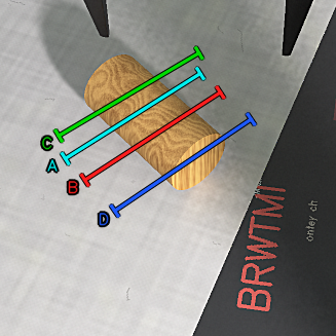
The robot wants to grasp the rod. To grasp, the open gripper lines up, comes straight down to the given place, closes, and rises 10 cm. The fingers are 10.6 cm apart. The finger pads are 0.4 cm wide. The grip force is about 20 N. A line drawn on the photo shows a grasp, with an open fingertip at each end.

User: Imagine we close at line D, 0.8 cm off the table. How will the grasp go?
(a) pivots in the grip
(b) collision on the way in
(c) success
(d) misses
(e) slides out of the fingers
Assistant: c
